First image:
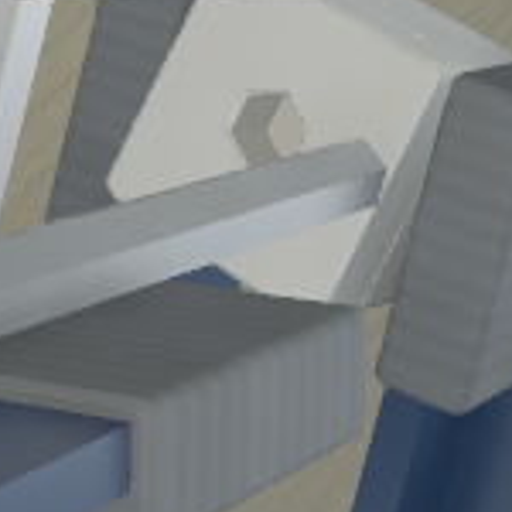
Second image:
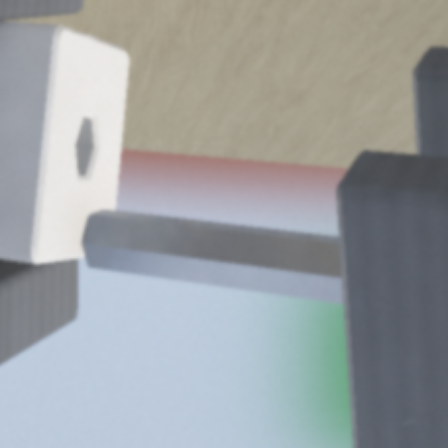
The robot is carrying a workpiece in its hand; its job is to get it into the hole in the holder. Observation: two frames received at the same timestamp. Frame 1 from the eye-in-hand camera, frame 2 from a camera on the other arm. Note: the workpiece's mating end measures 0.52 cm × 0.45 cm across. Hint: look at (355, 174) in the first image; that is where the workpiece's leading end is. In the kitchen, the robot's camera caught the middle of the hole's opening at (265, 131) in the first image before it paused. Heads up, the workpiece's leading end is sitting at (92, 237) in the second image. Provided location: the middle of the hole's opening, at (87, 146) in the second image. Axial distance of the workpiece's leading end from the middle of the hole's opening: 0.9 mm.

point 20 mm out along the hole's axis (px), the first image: (125, 134)
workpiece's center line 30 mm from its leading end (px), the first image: (111, 250)
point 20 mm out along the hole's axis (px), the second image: (318, 169)
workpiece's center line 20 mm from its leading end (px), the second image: (319, 266)
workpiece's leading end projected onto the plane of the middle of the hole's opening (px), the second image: (82, 236)
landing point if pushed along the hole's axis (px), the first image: (360, 173)
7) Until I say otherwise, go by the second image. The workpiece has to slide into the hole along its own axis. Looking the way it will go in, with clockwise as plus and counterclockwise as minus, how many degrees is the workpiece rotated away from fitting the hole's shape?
-9°
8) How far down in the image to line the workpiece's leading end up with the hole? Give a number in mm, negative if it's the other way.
-7.6
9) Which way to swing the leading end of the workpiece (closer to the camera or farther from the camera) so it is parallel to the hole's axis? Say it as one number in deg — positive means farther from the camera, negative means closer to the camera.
-7
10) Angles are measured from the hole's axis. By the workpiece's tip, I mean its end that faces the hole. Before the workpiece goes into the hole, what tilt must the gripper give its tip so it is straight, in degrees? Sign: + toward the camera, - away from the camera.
+7°
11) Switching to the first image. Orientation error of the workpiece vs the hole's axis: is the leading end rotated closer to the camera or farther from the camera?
closer
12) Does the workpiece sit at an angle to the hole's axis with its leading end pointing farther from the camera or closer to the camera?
closer
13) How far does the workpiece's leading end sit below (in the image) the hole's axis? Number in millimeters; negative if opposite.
3.2
